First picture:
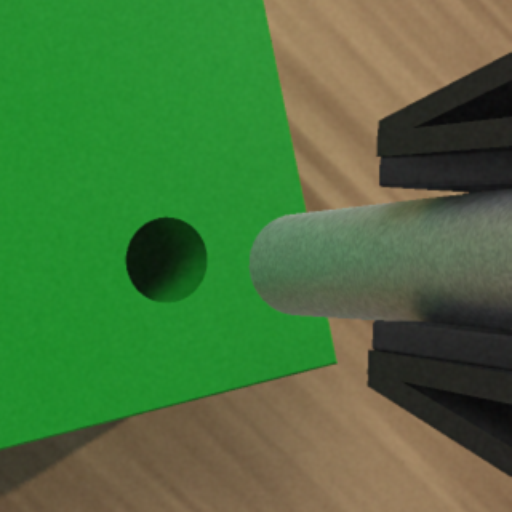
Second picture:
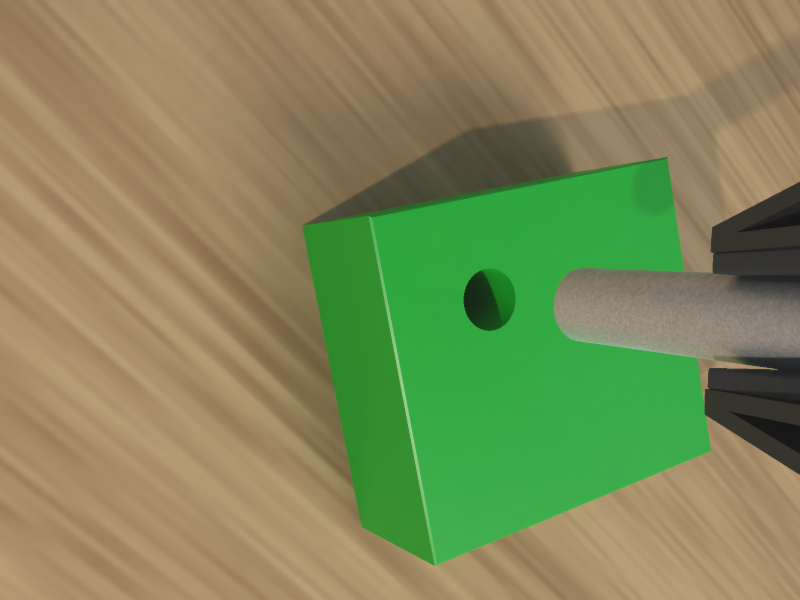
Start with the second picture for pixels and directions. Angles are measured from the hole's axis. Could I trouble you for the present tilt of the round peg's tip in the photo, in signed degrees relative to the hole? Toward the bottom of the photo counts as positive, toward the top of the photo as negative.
-2.3°
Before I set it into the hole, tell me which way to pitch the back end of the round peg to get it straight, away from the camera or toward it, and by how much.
Toward the camera by 2.3°
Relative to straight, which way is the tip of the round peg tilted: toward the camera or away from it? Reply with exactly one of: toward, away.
toward
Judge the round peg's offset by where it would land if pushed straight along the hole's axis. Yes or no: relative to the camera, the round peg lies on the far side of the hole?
No
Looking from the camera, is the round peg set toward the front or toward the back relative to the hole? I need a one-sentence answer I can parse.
It is set toward the front.
